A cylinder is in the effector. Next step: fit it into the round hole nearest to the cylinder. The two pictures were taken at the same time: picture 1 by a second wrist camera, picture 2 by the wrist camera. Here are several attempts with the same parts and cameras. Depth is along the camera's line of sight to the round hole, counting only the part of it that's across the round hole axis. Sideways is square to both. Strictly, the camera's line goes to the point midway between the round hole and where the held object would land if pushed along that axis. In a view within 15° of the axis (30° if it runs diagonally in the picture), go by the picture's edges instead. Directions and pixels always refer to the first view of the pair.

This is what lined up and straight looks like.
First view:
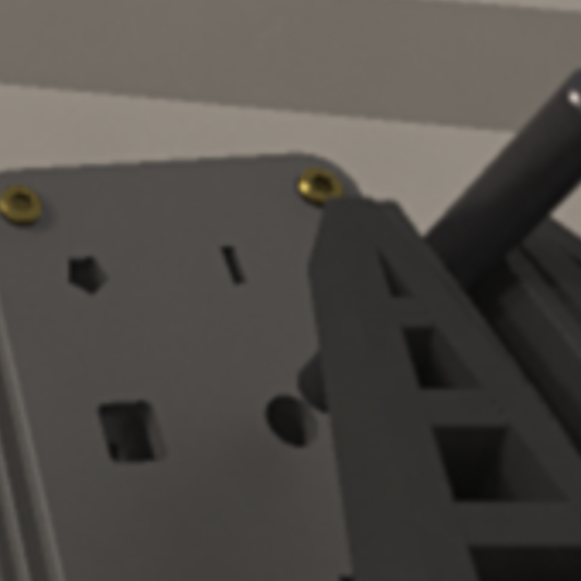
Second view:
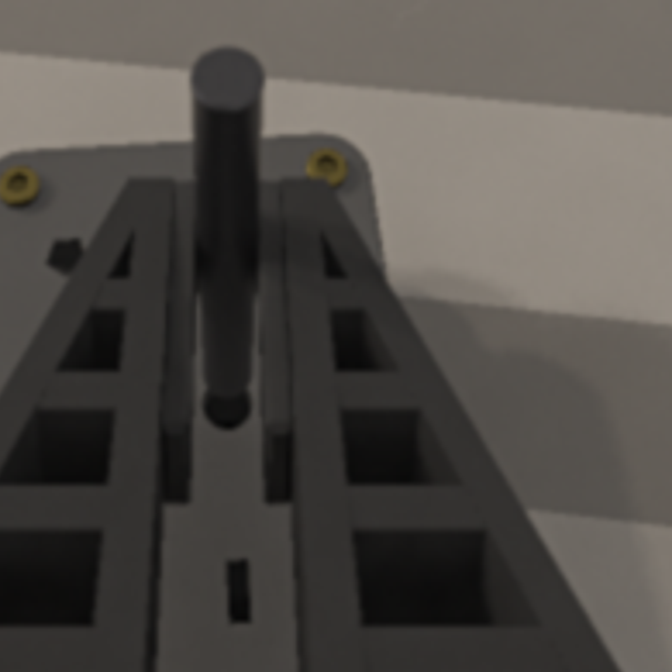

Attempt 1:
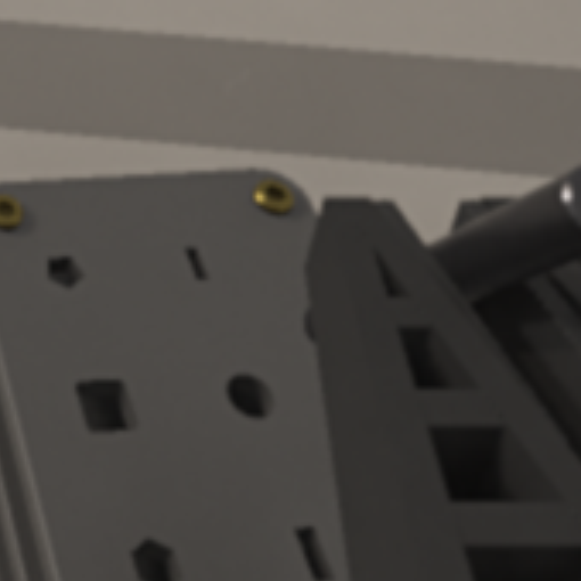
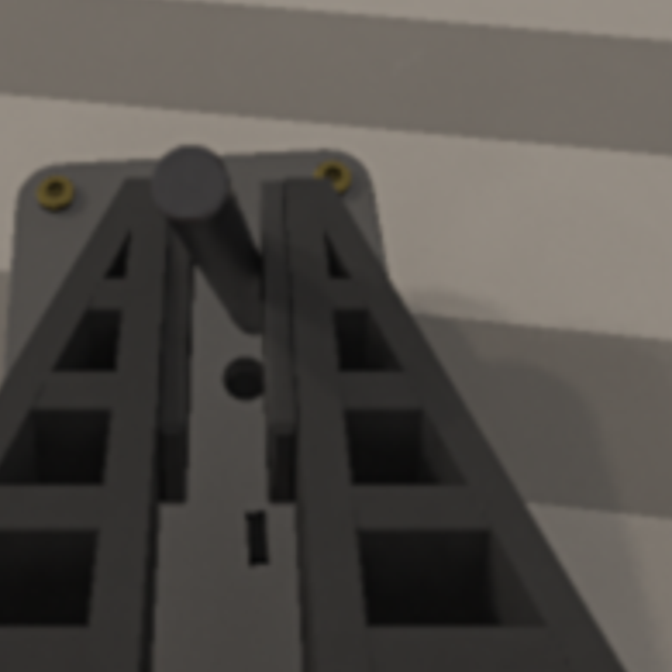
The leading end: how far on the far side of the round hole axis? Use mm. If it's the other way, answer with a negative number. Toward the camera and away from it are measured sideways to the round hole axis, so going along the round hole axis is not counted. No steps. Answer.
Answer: -2
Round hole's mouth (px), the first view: (250, 396)

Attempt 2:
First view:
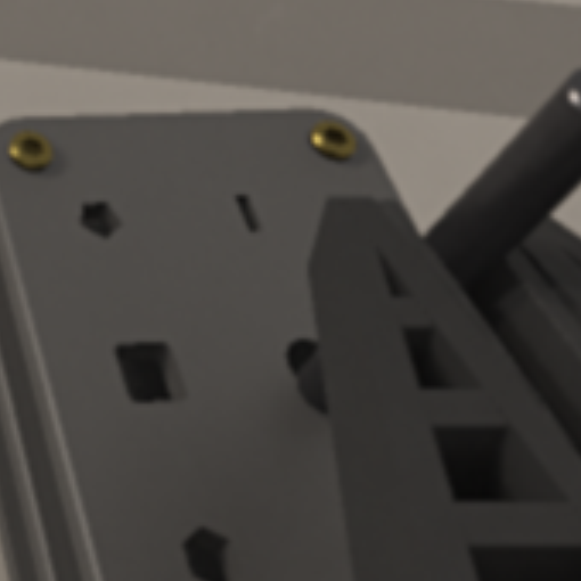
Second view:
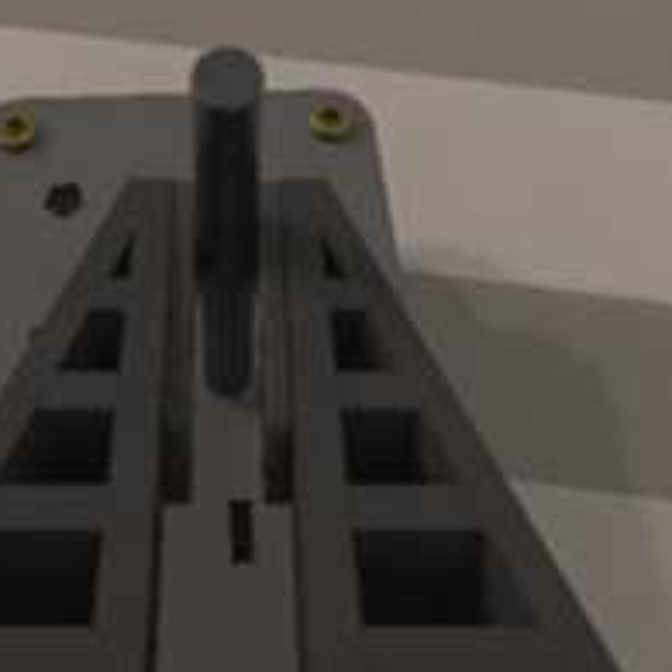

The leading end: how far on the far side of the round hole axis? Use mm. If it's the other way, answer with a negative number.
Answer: -2
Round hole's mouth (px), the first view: (313, 363)

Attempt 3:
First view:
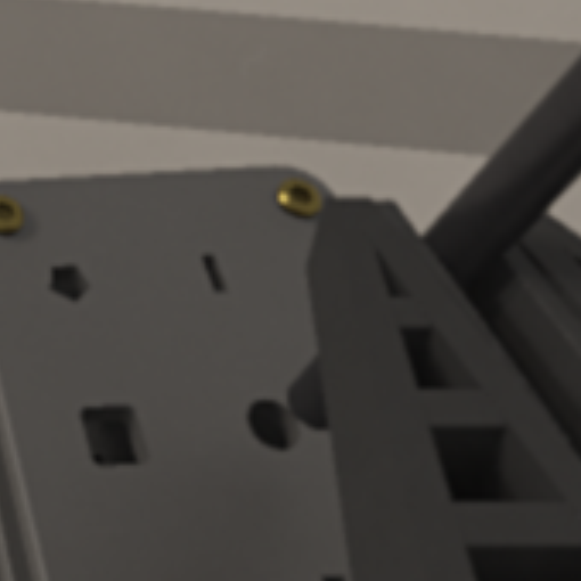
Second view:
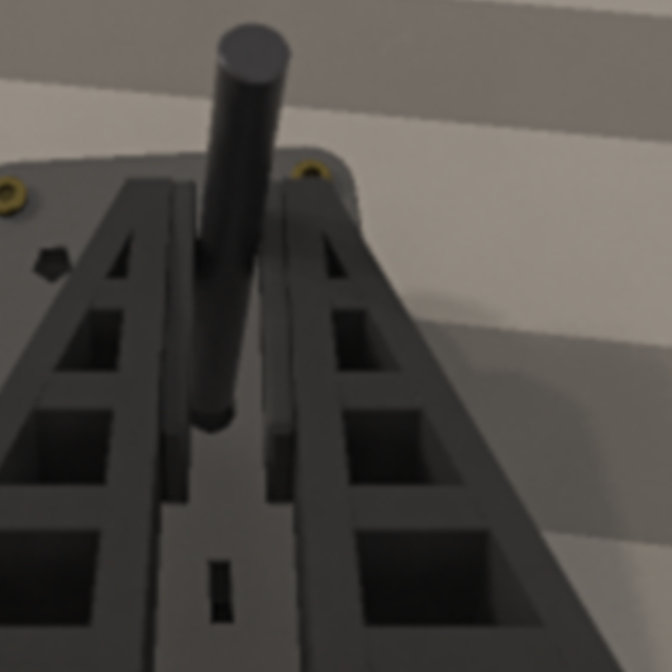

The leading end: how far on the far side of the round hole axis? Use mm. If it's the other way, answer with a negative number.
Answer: -2
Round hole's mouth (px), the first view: (273, 424)

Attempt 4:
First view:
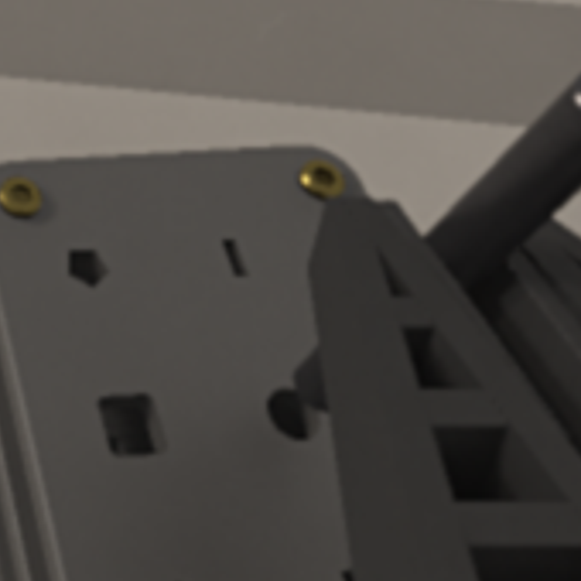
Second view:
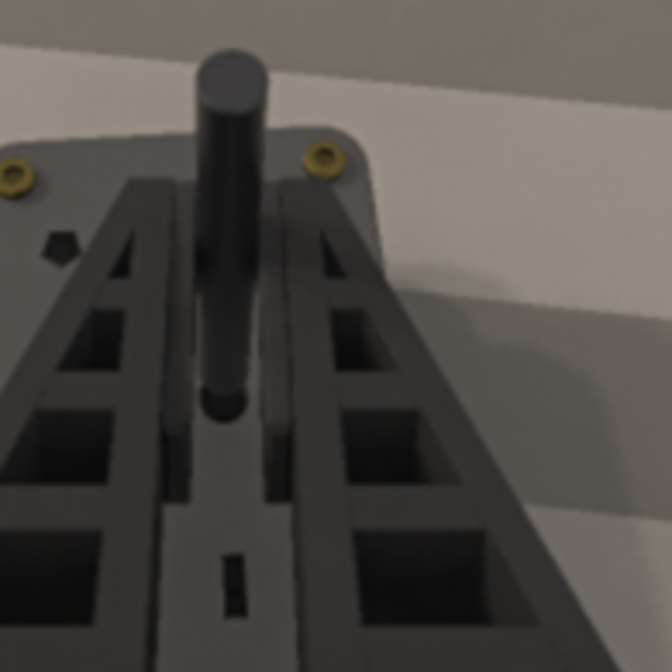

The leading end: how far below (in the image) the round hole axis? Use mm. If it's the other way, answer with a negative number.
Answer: 0
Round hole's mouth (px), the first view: (293, 414)

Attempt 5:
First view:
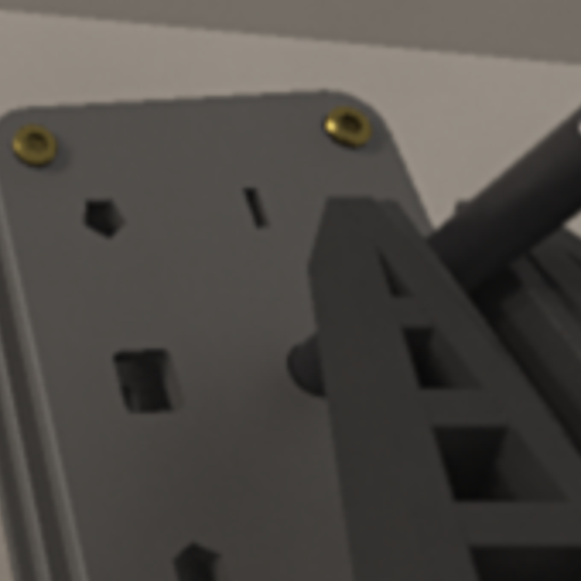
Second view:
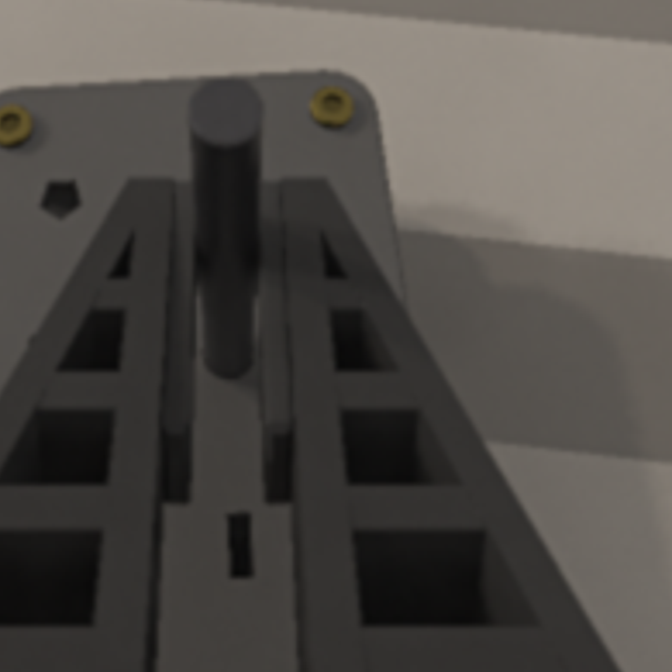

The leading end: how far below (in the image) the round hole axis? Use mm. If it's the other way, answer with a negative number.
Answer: 0
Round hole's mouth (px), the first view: (314, 369)
